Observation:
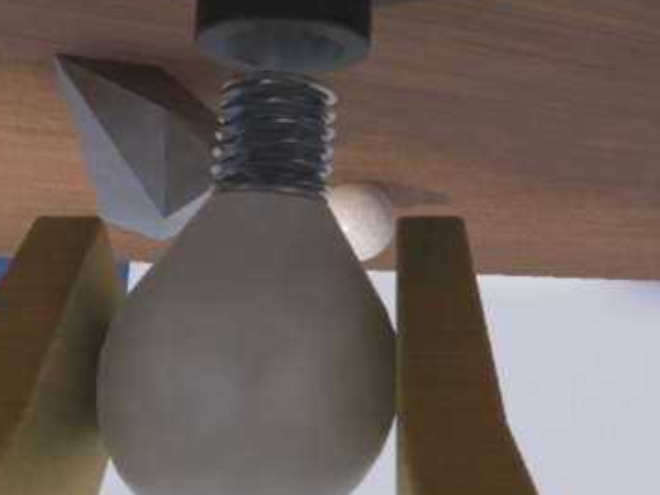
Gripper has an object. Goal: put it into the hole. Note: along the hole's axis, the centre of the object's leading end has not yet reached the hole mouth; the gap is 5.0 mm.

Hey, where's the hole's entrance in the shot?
(283, 50)

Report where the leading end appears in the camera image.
(280, 89)

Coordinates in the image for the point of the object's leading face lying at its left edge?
(223, 84)

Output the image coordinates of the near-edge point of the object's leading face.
(280, 70)

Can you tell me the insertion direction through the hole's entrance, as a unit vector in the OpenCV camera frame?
[0.00, -0.96, 0.28]

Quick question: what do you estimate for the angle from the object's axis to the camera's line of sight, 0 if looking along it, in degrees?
71 deg

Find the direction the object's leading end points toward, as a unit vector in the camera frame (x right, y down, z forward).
[0.04, -0.94, 0.33]

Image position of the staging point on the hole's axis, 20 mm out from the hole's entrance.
(276, 214)

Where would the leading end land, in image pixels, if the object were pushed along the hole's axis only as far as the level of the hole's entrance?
(281, 50)

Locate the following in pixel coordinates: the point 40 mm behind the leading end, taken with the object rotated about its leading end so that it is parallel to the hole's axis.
(265, 451)

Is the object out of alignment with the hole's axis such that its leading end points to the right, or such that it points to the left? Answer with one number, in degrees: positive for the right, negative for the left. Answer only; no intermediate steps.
3

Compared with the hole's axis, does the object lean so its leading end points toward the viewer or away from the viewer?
Away
